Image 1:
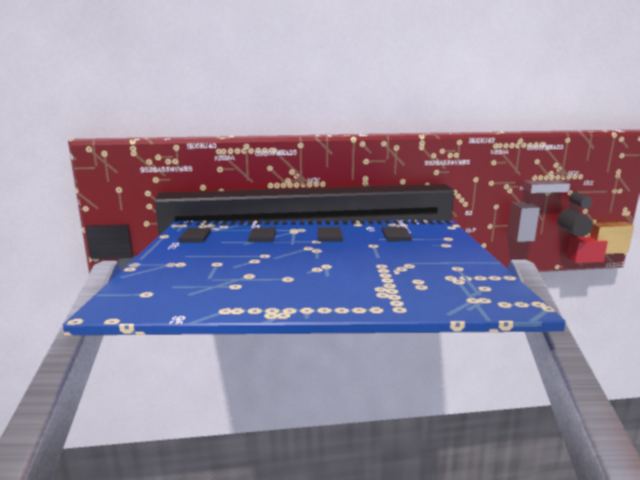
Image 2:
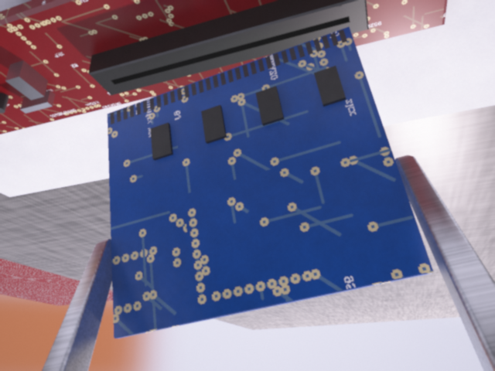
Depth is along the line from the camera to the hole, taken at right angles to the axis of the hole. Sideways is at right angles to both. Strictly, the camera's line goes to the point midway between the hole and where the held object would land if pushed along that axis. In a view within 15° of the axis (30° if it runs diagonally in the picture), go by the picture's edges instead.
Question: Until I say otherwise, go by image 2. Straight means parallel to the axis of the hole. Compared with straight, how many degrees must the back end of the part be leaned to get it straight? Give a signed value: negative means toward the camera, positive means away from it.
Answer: -2°

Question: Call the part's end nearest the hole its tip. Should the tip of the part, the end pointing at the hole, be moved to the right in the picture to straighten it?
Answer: Yes
